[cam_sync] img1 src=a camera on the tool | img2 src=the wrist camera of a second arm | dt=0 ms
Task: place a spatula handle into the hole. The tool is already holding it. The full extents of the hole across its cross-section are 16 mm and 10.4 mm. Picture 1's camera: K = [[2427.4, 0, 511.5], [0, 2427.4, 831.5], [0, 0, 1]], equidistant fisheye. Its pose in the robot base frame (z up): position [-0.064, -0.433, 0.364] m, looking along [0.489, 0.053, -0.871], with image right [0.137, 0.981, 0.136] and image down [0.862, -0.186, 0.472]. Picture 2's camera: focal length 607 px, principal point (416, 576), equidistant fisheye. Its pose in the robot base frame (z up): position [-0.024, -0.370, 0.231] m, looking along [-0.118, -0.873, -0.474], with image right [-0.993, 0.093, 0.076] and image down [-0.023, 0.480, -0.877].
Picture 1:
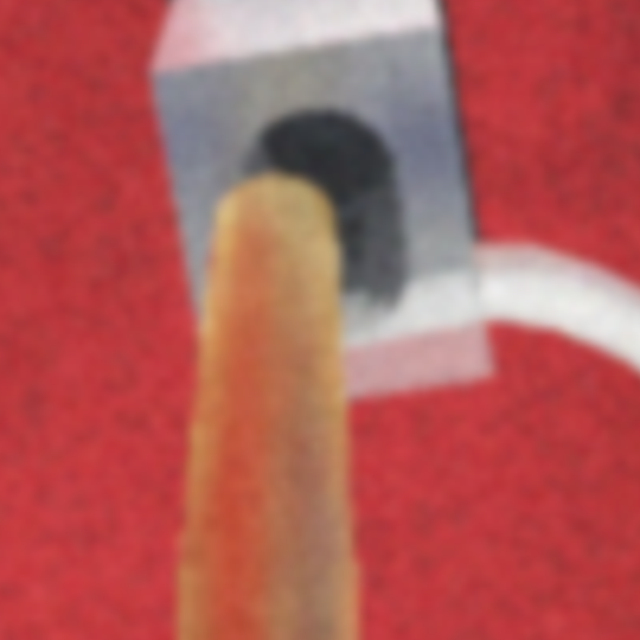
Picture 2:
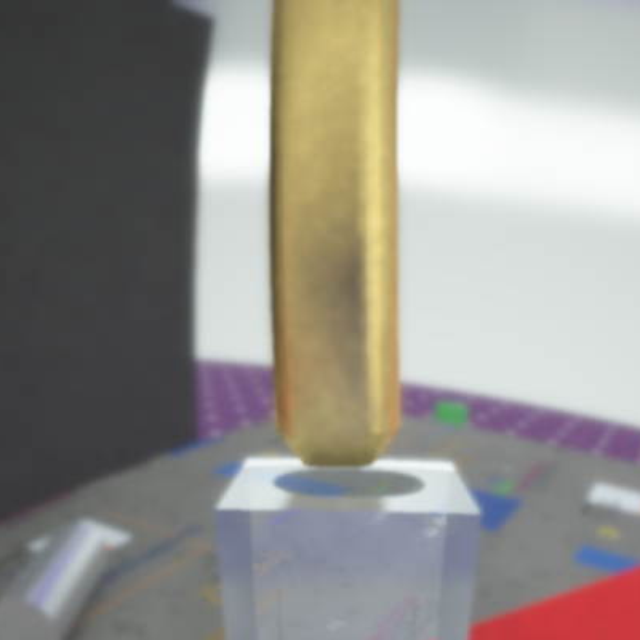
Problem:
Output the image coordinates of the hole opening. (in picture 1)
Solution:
(324, 225)

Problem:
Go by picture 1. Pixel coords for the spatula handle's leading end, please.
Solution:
(274, 256)

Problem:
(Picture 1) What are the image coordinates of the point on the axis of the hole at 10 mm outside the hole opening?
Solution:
(325, 267)

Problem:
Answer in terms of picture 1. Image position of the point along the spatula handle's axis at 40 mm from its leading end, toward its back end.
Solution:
(268, 520)

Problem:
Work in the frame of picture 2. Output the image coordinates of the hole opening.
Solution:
(349, 481)

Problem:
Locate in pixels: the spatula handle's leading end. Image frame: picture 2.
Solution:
(338, 462)

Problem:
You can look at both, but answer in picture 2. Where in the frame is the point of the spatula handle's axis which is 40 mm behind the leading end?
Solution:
(333, 98)

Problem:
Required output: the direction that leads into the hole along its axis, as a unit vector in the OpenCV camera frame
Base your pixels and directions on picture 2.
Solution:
[-0.06, 0.91, 0.42]

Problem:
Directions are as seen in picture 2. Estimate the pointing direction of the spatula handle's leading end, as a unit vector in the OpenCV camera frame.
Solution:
[0.00, 0.91, 0.42]

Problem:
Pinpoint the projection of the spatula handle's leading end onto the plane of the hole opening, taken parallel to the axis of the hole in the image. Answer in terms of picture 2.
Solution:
(338, 472)

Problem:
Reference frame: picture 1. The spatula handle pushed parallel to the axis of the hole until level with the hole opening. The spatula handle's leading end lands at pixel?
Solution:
(274, 251)

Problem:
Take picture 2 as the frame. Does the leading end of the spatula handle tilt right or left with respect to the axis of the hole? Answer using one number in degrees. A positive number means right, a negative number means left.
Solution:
3.4

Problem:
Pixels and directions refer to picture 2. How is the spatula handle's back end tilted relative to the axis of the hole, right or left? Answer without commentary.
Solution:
left

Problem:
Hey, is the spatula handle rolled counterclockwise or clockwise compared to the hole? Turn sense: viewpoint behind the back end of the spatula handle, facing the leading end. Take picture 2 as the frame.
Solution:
clockwise

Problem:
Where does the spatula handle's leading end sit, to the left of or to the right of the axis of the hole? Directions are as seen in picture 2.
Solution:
left

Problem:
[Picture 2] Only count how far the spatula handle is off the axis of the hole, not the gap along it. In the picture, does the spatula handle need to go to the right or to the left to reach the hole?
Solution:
It needs to go to the right.

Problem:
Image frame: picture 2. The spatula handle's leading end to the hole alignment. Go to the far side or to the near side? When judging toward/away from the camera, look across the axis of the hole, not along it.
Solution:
near side

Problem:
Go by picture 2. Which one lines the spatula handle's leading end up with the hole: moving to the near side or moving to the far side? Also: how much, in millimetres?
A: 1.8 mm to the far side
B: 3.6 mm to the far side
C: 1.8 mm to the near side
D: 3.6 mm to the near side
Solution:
D

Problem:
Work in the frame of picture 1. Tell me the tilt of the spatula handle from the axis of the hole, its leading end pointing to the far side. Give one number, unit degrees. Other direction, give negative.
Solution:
-3.4

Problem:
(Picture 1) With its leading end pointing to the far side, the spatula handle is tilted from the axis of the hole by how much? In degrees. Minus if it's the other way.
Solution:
-3.4

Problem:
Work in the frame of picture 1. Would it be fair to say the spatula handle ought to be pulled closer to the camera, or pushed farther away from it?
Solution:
pulled

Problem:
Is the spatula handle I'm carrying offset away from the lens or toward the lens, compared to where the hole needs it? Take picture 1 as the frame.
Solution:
It's offset away from the lens.

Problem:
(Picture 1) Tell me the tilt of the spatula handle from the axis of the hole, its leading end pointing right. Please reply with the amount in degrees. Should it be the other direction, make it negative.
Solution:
-0.6
